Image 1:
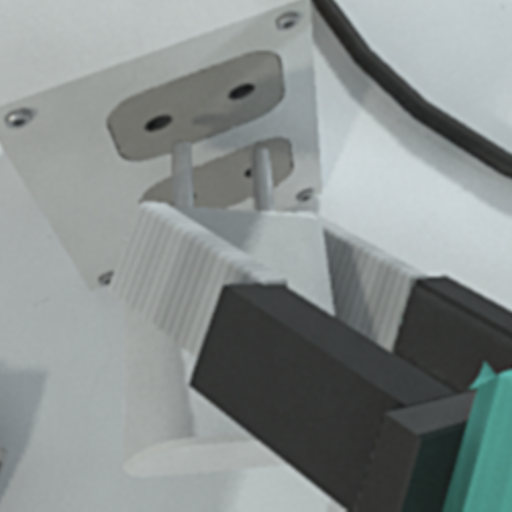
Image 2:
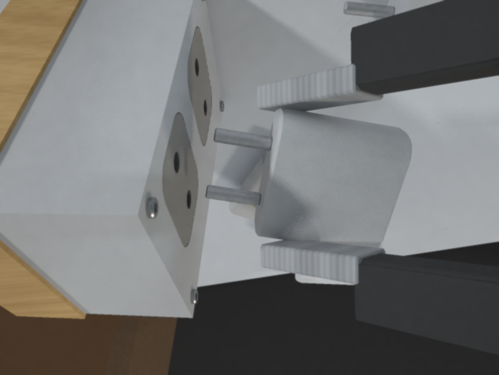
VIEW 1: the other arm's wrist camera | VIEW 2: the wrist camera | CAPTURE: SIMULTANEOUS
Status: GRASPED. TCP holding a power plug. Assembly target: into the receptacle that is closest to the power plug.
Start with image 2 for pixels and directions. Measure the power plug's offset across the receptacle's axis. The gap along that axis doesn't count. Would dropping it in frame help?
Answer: Yes
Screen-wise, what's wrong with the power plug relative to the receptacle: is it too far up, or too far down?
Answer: It's too far up on the screen.
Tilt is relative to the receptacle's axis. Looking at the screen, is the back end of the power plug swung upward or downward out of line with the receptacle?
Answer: downward
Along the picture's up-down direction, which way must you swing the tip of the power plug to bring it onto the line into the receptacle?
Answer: Downward
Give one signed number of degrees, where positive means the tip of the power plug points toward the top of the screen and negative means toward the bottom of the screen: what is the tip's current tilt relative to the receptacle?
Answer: 8.5
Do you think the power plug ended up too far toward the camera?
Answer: No
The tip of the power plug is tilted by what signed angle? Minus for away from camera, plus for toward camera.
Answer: +9.9°
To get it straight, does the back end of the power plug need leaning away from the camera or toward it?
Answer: Toward the camera
